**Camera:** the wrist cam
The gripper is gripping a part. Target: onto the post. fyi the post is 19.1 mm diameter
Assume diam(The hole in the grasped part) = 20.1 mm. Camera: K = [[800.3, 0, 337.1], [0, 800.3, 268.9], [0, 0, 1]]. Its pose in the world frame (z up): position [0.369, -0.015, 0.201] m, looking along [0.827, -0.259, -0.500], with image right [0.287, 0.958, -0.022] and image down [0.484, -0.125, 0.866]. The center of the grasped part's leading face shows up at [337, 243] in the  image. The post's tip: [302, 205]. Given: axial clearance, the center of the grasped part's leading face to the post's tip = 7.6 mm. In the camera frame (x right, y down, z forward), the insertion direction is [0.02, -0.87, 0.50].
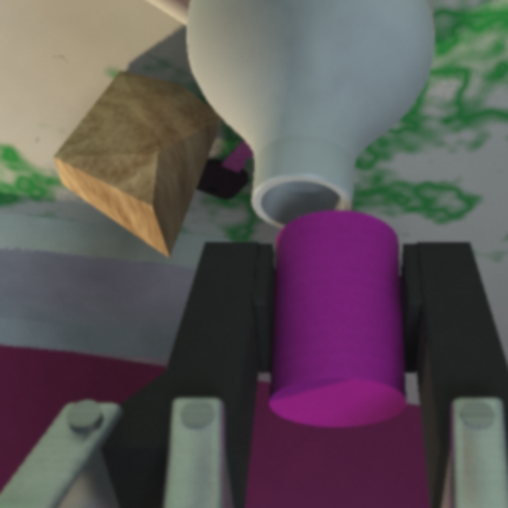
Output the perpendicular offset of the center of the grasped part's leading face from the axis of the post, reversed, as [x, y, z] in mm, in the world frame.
[-3.0, -6.1, 0.0]

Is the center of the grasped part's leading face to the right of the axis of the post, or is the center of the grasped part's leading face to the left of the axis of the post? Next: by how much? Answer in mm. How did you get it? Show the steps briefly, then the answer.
Leading end at [337, 243], post at [302, 205]
Gap along the axis ≈ 7.6 mm
Pushed straight on, it lands at [338, 209]
Its miss has a component of 35.8 px right
Scale that way ≈ 5.3 px/mm
Offset = 35.8 / 5.3 = 6.8 mm
Final answer: 6.8 mm right

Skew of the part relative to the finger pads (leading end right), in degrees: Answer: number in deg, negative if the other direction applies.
0

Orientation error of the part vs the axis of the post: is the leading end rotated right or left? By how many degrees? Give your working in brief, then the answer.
Leading end at [337, 243]
30 mm back along its center line: [337, 397]
If it were straight, that would be at [333, 397]
The difference has a component of 4.6 px right
At about 6.02 px/mm, that's 4.6 / 6.02 = 0.8 mm
Its tail end leans asin(0.8 / 30) = 2° that way, so its leading end points left
Final answer: 2° left

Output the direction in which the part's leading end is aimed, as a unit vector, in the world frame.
[-0.01, -0.02, -1.00]

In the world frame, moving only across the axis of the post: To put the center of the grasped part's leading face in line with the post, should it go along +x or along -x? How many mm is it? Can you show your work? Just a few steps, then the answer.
Move right ≈ -6.8 mm, along [0.33, 0.95, 0.00]
Move to the far side ≈ -0.8 mm, along [0.95, -0.33, 0.00]
x: -6.8 × 0.33 + -0.8 × 0.95 = -3.0 mm
Final answer: 3.0 mm -x

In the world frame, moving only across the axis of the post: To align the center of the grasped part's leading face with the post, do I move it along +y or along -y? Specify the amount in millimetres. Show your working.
Move right ≈ -6.8 mm, along [0.33, 0.95, 0.00]
Move to the far side ≈ -0.8 mm, along [0.95, -0.33, 0.00]
y: -6.8 × 0.95 + -0.8 × -0.33 = -6.2 mm
Final answer: 6.2 mm -y

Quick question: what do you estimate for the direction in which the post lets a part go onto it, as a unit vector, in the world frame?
[0.00, 0.00, -1.00]

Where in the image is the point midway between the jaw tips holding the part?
[337, 278]

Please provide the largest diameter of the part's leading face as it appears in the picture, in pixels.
122

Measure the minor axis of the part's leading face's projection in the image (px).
64

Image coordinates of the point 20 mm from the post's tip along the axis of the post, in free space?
[297, 299]

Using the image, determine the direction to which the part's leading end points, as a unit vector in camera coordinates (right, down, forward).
[0.00, -0.87, 0.50]

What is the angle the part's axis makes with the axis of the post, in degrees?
1
